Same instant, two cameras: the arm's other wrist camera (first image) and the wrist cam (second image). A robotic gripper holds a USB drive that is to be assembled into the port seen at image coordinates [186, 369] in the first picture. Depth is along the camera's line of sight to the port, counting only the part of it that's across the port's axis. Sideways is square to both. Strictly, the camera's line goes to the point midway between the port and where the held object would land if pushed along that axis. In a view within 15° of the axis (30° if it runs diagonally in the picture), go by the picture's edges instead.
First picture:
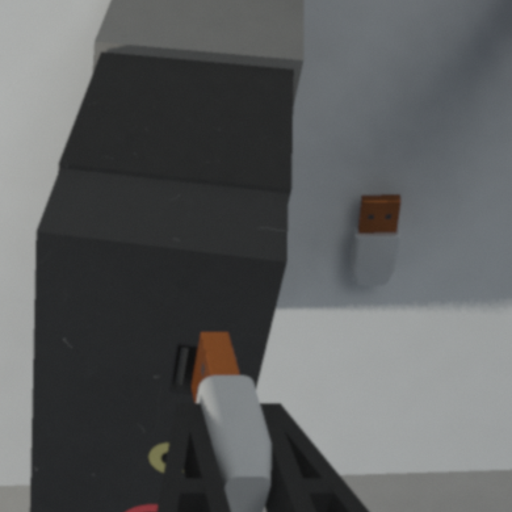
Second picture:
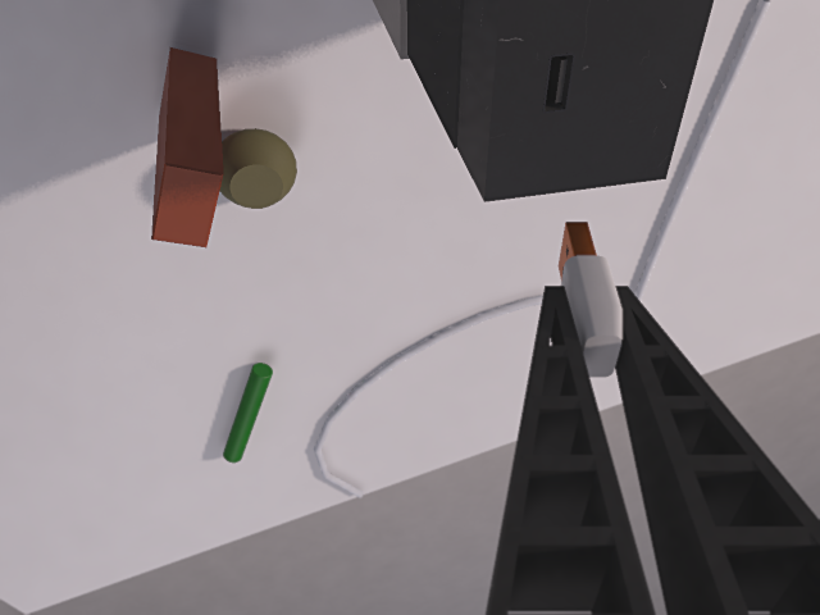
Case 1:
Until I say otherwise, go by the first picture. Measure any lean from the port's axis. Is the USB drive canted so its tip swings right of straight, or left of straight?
Left

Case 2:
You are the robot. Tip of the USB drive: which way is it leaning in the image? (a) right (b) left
b

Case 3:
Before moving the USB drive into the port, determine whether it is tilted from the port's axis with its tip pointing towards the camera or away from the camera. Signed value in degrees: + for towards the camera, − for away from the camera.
-0.2

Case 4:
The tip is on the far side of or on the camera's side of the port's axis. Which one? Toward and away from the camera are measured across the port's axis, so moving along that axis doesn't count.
camera's side

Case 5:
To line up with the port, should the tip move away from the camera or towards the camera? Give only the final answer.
away
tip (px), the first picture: (209, 359)
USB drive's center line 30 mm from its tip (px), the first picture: (241, 493)
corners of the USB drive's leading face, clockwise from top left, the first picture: (200, 330), (228, 330), (217, 387), (191, 387)
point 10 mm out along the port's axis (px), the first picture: (181, 402)
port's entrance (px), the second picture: (558, 83)
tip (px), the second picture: (572, 244)
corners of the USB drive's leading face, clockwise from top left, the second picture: (565, 220), (587, 220), (578, 266), (557, 266)
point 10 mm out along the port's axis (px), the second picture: (576, 106)
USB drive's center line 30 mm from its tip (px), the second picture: (598, 349)
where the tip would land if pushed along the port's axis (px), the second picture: (532, 179)
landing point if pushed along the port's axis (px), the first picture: (218, 275)
